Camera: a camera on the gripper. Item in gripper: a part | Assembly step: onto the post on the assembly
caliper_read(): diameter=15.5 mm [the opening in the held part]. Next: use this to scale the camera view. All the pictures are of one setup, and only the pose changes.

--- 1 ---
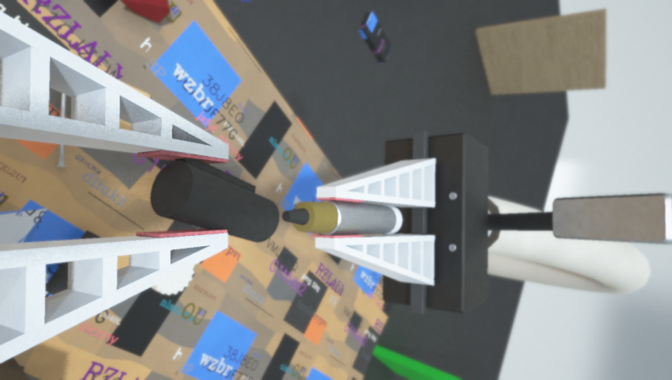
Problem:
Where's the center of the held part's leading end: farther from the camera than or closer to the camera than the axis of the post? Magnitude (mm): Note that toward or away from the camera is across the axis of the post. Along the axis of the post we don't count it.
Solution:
1.9 mm farther

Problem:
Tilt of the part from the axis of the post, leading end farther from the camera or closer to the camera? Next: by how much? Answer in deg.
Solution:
7° farther

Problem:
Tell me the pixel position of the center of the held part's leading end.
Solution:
[261, 220]

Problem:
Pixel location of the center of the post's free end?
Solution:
[286, 216]

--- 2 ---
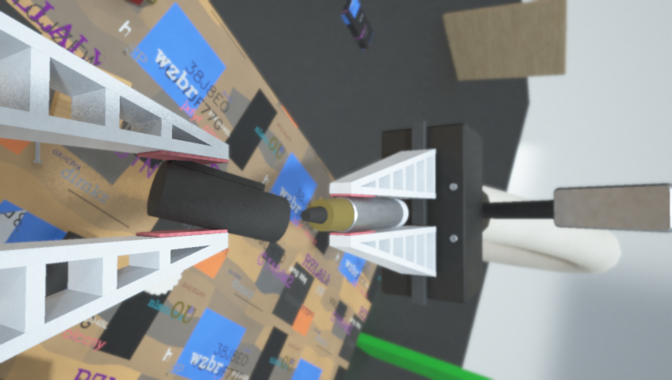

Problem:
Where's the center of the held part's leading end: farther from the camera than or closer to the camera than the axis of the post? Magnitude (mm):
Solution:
4.5 mm farther

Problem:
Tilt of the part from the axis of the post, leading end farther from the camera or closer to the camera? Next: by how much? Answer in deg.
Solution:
22° closer

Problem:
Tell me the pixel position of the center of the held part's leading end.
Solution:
[278, 219]

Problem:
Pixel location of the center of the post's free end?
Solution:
[305, 215]

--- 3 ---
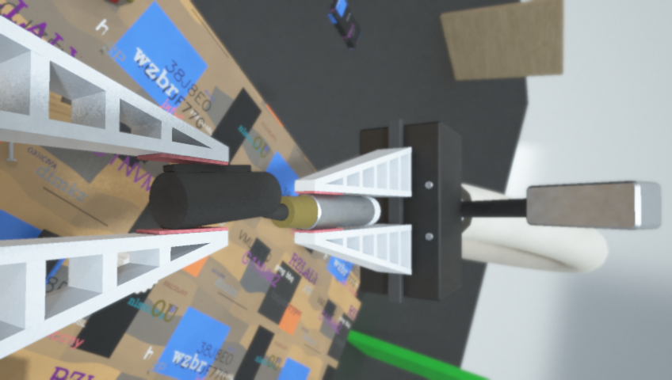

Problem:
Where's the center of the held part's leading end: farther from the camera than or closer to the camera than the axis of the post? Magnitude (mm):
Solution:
0.4 mm closer

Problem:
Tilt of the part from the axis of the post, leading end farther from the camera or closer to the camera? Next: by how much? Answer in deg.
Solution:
1° farther

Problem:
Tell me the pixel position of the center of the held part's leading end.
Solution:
[264, 193]

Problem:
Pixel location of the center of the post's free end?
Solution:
[264, 212]

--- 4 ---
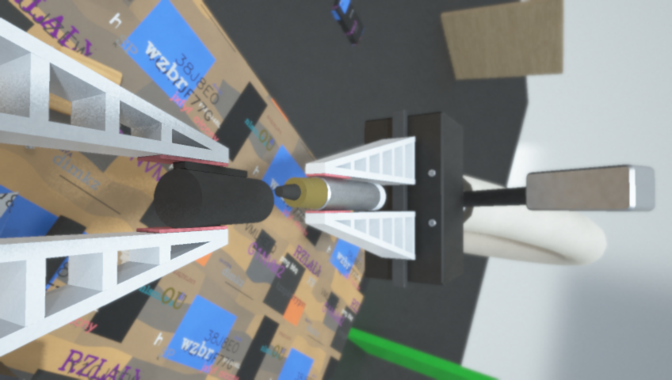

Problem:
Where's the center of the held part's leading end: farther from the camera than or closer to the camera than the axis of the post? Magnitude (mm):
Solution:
3.0 mm farther

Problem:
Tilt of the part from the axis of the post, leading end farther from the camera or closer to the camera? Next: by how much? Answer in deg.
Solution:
11° farther

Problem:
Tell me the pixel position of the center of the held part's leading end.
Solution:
[254, 200]

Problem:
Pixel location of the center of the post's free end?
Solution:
[278, 191]

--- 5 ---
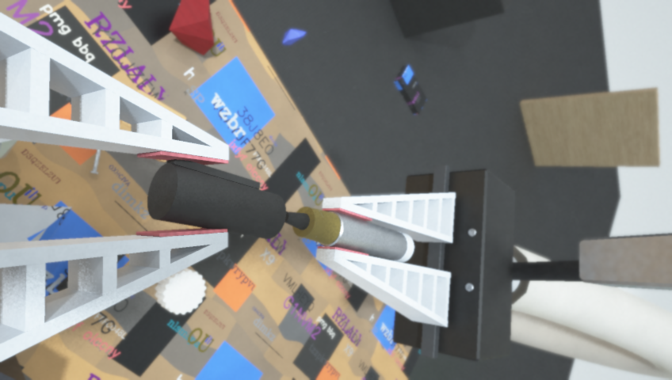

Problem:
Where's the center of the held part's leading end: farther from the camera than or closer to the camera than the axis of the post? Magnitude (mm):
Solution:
2.9 mm closer

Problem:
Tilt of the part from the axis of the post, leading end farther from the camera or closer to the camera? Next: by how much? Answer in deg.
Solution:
1° farther

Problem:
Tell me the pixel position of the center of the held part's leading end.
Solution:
[270, 216]

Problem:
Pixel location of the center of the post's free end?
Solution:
[284, 216]

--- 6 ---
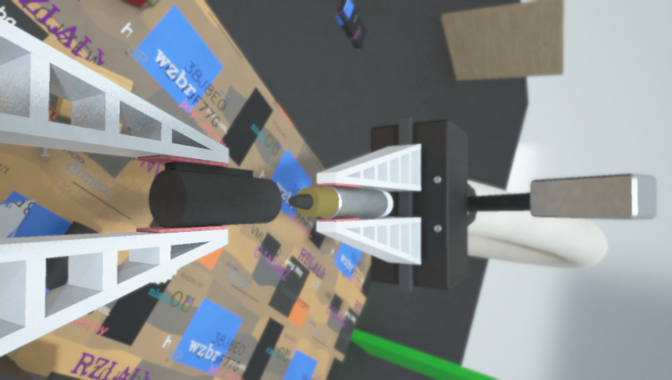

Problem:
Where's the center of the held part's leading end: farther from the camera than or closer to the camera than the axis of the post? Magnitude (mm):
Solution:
0.0 mm

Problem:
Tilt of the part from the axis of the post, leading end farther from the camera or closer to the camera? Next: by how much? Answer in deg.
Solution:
0°

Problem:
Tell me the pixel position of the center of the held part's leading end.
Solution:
[264, 200]

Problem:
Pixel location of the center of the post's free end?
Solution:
[292, 201]

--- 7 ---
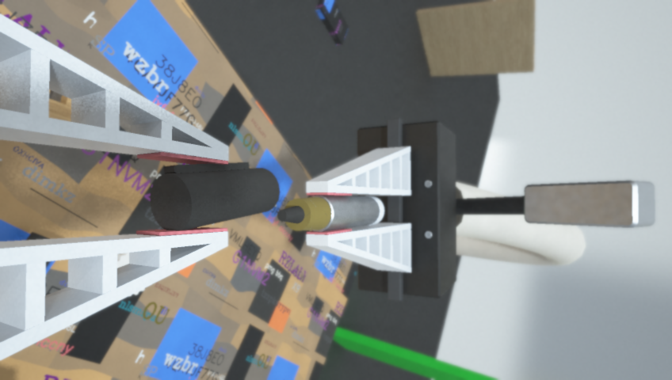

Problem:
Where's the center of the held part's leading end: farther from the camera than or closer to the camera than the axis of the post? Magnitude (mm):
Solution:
8.0 mm farther

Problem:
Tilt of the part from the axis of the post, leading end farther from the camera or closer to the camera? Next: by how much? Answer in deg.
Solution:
0°

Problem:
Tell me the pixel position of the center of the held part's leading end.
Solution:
[261, 190]

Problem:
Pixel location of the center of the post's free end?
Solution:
[281, 215]

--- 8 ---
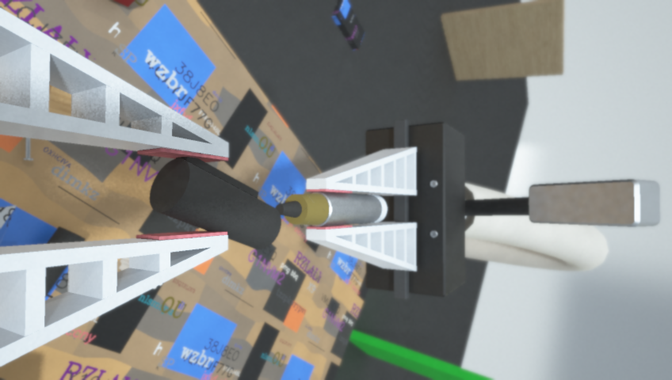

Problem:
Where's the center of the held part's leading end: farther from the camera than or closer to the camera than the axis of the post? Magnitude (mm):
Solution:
0.5 mm closer

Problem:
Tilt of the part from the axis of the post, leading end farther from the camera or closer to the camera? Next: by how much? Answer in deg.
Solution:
1° closer

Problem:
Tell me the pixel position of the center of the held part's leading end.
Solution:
[263, 227]

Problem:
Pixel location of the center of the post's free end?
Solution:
[279, 209]
